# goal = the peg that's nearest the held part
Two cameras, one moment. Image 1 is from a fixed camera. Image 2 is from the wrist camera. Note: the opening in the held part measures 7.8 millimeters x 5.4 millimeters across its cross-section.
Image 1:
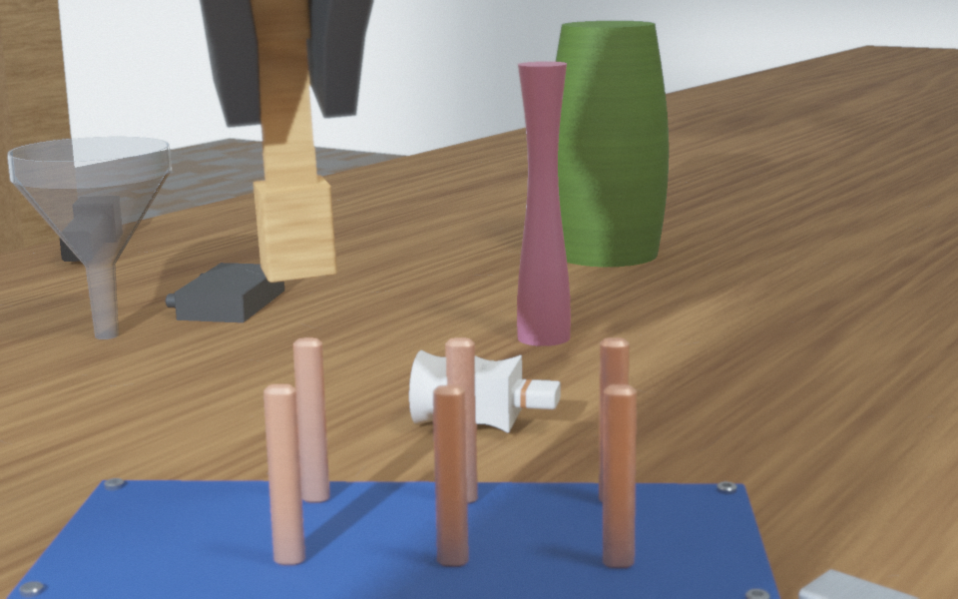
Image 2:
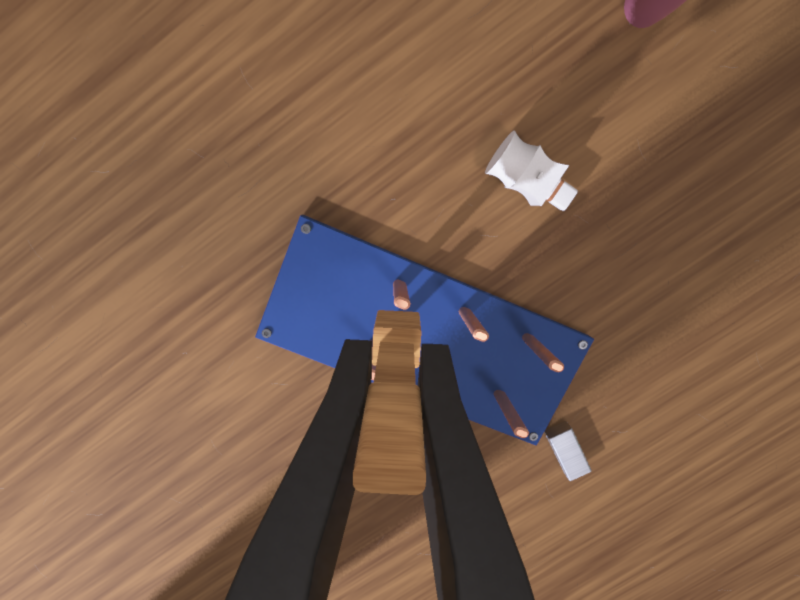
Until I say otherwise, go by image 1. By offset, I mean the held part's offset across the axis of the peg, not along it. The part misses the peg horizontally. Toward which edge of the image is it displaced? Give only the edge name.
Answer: left
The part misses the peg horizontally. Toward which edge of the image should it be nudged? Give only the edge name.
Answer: right
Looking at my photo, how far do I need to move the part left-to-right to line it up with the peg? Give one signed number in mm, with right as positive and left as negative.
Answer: +1.3 mm
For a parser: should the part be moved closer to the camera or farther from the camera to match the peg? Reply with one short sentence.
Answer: It should be moved farther from the camera.
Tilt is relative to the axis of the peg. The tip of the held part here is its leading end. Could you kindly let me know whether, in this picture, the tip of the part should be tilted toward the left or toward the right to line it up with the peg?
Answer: The tip should be tilted toward the left.
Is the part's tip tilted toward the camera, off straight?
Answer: No.
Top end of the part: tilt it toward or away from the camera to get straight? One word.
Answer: away
